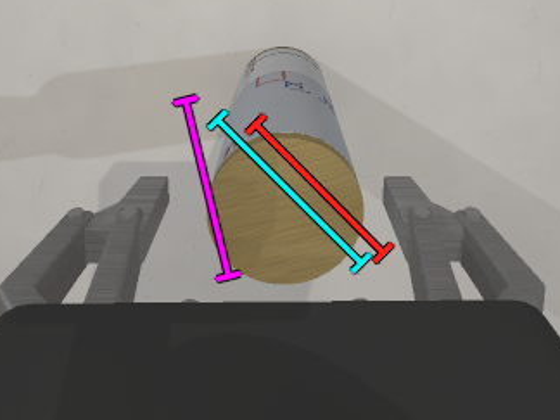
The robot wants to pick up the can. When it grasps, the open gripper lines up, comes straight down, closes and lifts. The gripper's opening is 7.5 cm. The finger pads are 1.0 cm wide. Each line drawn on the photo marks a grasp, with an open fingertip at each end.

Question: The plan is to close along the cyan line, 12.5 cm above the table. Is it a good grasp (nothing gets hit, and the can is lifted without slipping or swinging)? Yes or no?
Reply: Yes
